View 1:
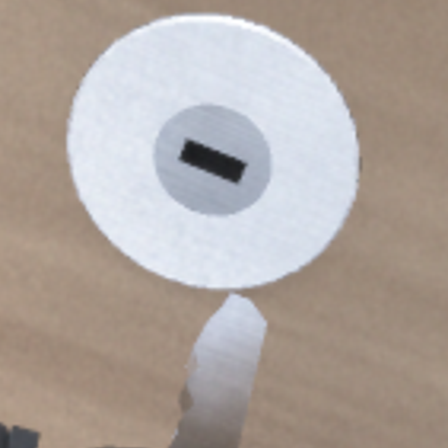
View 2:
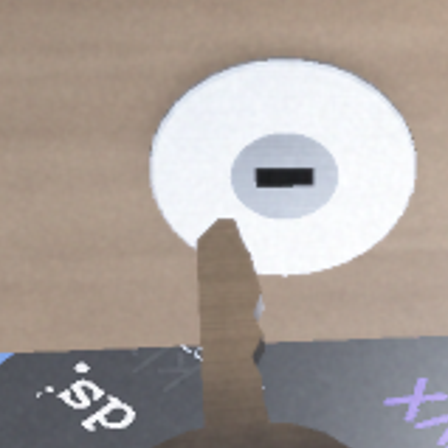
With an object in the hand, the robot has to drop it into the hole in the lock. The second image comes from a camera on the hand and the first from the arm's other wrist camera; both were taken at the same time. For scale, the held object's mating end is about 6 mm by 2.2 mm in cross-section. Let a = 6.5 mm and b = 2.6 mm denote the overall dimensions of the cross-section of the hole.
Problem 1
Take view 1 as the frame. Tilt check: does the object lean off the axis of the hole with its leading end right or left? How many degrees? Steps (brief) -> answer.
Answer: Leading end at (237, 305)
20 mm back along its center line: (206, 420)
If it were straight, that would be at (208, 420)
The difference has a component of 2.1 px left
At about 11.84 px/mm, that's 2.1 / 11.84 = 0.2 mm
Its back end leans asin(0.2 / 20) = 1° that way, so its leading end points right
Final answer: Right, 1°
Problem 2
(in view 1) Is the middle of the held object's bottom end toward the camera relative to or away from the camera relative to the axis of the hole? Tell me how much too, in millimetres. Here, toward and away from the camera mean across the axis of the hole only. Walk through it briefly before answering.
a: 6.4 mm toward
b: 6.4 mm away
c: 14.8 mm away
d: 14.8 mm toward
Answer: View 1: leading end at (237, 305), hole at (212, 161)
View 2: leading end at (226, 226), hole at (284, 177)
Let g be the gap along the axis, d the offset away from view 1's camera, and s the offset to the right in view 1
s ≈ 6.0 mm
In view 1 it looks 12.1 mm out along the axis: 0.43 g + 0.9 d - 0.04 s = 12.1
In view 2 it looks 4.5 mm out along the axis: 0.61 g - 0.79 d + 0.03 s = 4.5
Solving: g = 15.3 mm, d = 6.4 mm
Final answer: b
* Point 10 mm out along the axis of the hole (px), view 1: (199, 204)
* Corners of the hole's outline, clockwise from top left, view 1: (186, 137), (247, 162), (238, 184), (178, 160)
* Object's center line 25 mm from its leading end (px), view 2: (238, 405)
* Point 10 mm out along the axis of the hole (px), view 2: (290, 234)
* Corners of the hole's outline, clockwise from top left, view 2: (255, 168), (314, 167), (314, 186), (255, 187)
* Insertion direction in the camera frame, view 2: [-0.14, -0.76, 0.64]
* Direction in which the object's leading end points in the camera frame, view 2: [-0.15, -0.76, 0.64]
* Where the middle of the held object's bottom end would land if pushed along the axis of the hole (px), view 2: (222, 136)
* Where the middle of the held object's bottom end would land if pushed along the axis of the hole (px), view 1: (254, 233)
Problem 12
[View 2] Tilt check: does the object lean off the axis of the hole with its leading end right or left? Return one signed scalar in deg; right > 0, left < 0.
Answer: -1
